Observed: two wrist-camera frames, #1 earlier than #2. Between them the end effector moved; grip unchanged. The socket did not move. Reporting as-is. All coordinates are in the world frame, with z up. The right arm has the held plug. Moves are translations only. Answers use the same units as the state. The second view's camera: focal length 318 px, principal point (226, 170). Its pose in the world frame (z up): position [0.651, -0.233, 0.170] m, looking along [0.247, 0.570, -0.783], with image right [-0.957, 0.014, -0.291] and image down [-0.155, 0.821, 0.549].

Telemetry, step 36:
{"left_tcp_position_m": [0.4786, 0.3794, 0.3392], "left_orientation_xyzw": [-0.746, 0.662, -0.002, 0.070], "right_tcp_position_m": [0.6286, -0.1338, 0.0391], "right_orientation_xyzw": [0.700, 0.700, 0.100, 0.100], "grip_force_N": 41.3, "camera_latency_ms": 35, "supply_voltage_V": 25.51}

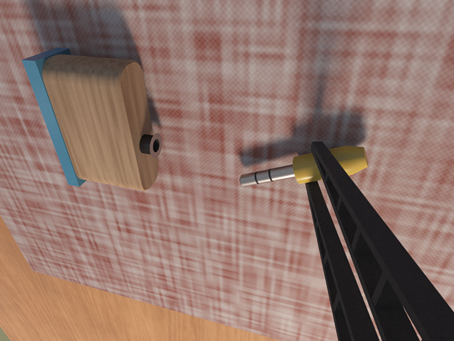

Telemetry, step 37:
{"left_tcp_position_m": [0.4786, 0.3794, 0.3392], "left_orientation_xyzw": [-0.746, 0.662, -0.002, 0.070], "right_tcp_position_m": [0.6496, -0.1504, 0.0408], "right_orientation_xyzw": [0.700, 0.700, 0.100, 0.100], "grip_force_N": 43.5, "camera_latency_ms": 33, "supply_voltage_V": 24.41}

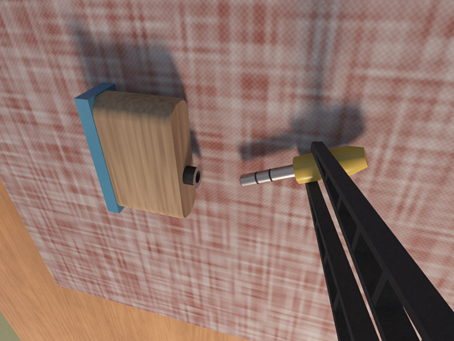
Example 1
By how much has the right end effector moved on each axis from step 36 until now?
[0.0210, -0.0166, 0.0017]
